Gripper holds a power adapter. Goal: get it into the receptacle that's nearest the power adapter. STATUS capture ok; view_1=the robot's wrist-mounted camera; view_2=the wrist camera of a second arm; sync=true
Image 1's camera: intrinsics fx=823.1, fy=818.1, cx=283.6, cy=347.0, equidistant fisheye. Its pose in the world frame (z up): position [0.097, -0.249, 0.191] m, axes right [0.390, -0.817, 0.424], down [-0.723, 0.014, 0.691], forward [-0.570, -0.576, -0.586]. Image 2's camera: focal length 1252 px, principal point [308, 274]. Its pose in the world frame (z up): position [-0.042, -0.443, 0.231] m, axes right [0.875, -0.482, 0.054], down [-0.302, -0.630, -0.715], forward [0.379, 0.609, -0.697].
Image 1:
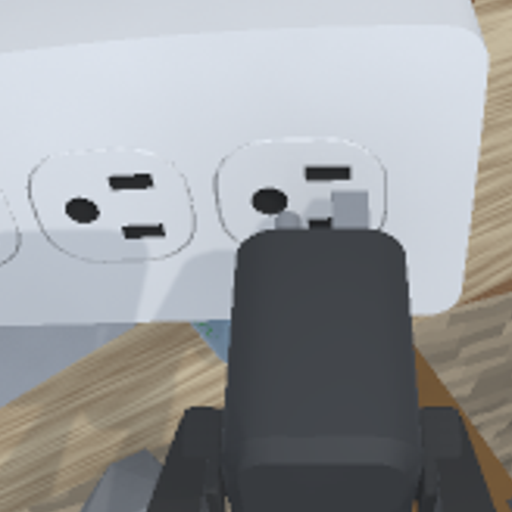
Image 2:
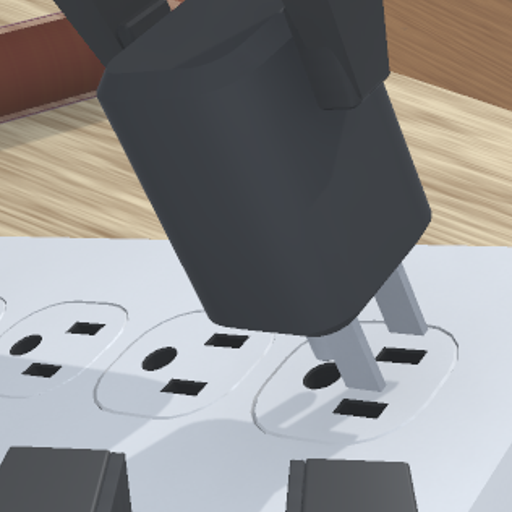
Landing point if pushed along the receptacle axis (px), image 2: [371, 381]
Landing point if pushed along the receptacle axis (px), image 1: [320, 200]
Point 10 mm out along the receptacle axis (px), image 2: [332, 327]
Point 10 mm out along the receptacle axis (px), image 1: [300, 237]
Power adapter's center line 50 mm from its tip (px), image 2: [233, 65]
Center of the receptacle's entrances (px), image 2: [353, 378]
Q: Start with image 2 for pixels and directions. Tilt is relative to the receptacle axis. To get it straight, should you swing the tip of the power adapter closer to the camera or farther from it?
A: closer
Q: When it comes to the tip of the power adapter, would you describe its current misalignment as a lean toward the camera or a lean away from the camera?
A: Away
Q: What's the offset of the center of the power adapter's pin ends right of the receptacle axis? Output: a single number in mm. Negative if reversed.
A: 2.3
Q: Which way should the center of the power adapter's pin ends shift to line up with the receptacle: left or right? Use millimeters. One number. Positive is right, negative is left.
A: -2.3
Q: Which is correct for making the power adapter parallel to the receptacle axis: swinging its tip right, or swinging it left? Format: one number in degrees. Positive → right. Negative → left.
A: -1
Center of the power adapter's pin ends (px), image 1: [320, 218]
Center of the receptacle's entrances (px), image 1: [301, 200]
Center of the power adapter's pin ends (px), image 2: [361, 356]
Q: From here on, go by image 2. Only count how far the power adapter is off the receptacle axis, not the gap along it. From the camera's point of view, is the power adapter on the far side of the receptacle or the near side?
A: The near side
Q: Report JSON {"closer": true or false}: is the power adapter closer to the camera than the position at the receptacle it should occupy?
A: {"closer": true}
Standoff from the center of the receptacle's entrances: 4.8 mm
